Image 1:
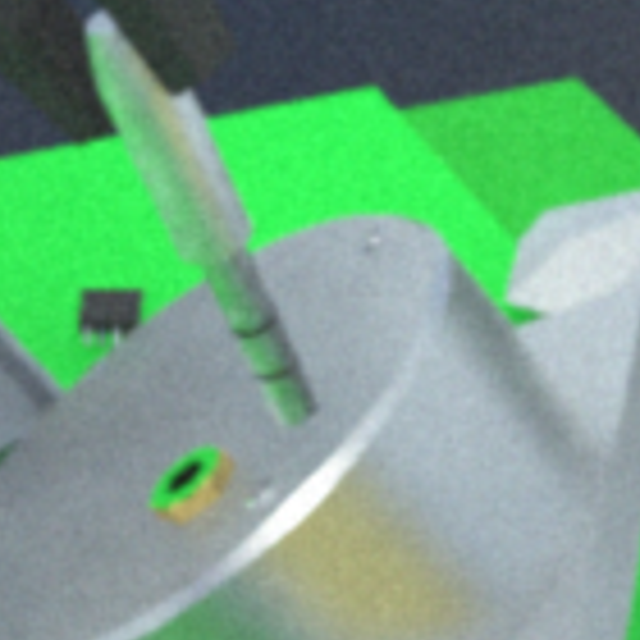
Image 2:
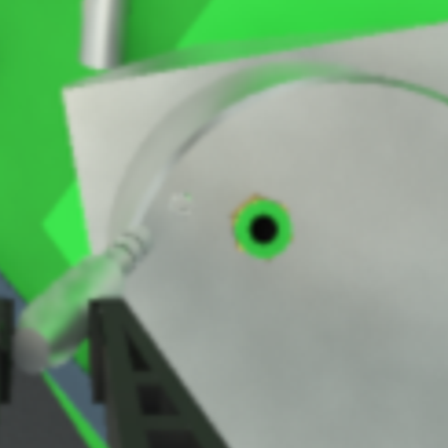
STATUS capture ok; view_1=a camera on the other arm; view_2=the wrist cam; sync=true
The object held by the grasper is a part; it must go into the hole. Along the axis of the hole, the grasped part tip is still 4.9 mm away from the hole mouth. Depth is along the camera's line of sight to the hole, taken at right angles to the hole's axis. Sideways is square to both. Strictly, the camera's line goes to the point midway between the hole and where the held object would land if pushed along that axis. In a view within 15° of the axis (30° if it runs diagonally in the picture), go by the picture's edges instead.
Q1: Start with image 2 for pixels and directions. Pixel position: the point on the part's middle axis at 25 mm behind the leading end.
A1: (106, 273)

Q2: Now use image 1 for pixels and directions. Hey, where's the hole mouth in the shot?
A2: (184, 477)

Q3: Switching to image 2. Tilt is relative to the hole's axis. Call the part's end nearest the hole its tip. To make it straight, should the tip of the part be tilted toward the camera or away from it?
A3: The tip should be tilted 12° toward the camera.

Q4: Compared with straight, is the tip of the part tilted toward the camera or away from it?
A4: The tip is tilted 12° away from the camera.

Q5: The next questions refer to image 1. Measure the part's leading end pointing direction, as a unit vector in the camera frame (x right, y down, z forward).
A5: [0.44, 0.78, 0.44]

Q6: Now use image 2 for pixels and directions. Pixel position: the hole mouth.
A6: (263, 229)

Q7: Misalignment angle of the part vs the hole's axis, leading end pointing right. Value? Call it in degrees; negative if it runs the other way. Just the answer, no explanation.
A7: 17

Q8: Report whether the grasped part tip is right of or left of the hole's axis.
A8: left

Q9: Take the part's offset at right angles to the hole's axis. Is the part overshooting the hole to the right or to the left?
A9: left

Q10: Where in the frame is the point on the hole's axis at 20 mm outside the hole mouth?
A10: (288, 258)

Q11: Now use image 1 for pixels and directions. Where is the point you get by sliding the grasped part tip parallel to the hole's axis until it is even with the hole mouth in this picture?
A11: (321, 440)

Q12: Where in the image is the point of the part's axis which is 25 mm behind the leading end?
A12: (230, 270)

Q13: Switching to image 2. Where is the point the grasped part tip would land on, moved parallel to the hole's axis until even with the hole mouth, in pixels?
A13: (138, 232)

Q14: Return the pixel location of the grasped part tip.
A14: (140, 239)

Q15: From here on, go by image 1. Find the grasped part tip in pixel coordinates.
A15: (298, 414)

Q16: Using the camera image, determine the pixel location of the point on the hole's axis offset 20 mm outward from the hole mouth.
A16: (97, 378)

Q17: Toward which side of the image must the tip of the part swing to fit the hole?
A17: Right

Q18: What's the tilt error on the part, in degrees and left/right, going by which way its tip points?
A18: 12° left
